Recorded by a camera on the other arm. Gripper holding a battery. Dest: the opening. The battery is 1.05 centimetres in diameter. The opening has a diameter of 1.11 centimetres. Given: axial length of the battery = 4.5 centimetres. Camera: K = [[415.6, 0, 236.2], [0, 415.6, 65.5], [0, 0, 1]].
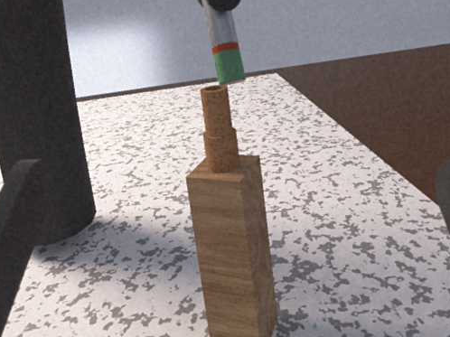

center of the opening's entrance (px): [213, 88]
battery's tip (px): [232, 82]
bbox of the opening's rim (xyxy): [204, 86, 222, 90]
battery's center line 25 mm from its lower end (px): [219, 19]
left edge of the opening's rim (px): [204, 89]
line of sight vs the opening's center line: 76°
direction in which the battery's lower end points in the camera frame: [0.20, 0.97, -0.16]
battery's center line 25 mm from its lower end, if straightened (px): [224, 16]
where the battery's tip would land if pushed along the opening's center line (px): [240, 146]
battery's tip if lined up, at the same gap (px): [208, 47]
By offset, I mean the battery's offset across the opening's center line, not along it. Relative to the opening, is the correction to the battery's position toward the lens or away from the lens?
Away from the lens
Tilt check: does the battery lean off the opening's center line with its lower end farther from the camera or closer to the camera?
closer
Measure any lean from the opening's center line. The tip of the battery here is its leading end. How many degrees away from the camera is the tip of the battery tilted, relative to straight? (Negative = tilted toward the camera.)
-21°
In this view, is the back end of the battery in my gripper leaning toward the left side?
Yes
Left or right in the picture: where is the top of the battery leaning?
Left
